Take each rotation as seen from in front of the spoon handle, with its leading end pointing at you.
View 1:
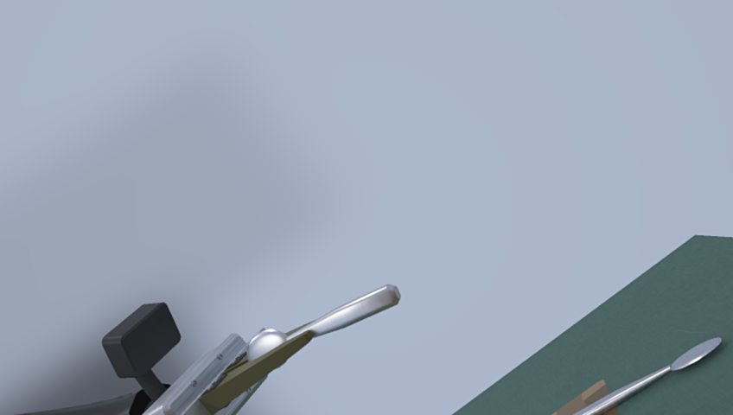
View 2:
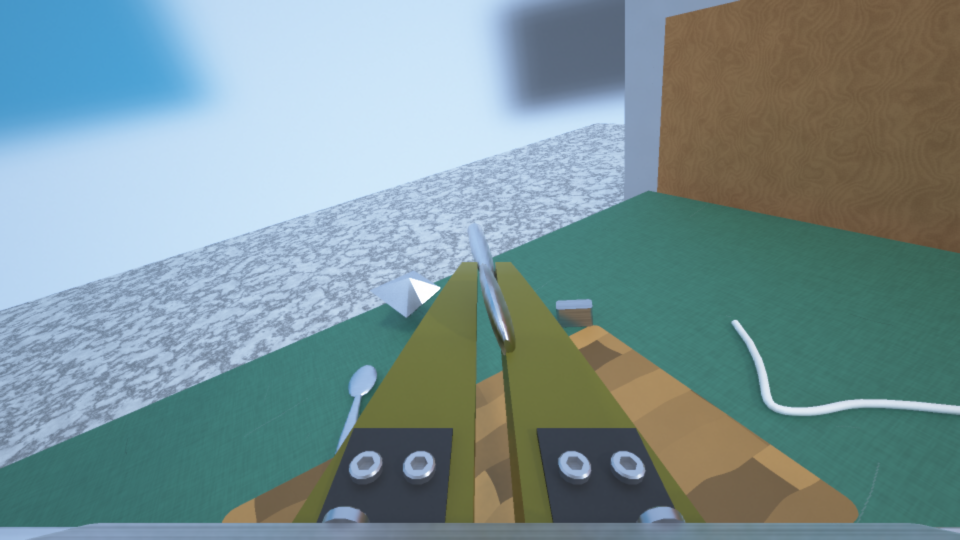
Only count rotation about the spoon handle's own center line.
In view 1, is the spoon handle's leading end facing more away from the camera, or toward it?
Toward

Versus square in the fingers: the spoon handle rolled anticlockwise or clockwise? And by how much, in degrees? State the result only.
Clockwise, 18.4°

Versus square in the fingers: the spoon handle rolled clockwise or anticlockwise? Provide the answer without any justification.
Clockwise
